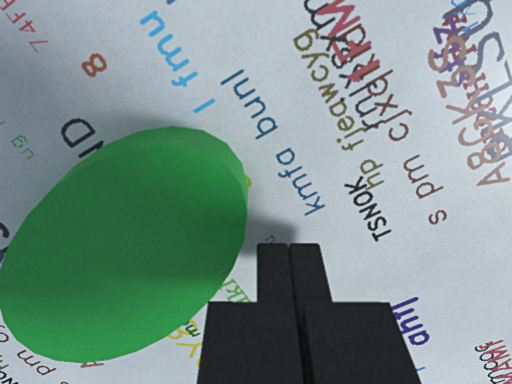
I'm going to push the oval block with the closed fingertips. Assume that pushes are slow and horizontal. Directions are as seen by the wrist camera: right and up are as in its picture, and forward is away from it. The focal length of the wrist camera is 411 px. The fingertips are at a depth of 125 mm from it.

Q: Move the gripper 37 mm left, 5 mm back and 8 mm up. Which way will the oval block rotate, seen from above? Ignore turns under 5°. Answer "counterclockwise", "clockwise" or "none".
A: counterclockwise

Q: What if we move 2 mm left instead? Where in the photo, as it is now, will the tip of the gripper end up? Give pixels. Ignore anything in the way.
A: [281, 256]
